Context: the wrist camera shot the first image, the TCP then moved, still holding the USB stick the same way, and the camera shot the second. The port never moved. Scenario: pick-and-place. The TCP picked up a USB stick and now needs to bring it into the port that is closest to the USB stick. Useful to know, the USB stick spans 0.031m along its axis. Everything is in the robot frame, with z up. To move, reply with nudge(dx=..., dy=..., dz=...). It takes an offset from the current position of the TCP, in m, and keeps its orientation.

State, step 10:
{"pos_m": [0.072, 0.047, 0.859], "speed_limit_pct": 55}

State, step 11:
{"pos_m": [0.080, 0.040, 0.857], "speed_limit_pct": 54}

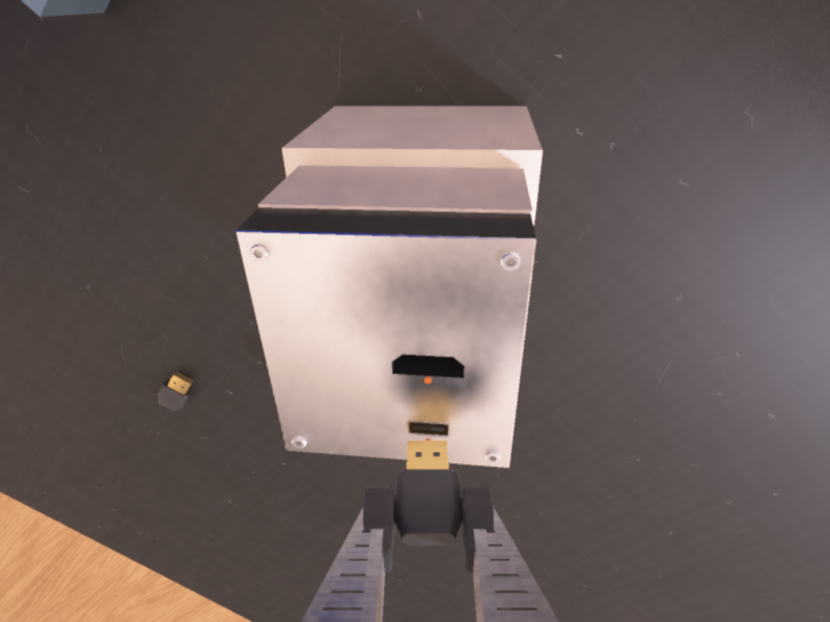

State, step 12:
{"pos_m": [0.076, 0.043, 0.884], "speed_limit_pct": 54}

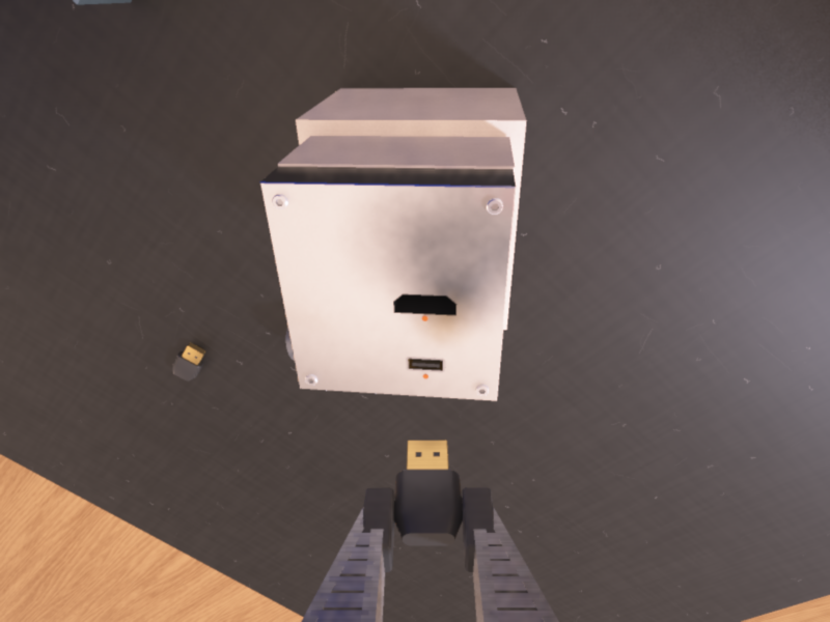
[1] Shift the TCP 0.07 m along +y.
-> nudge(dx=0.000, dy=0.070, dz=0.000)
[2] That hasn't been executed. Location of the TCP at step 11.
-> [0.080, 0.040, 0.857]
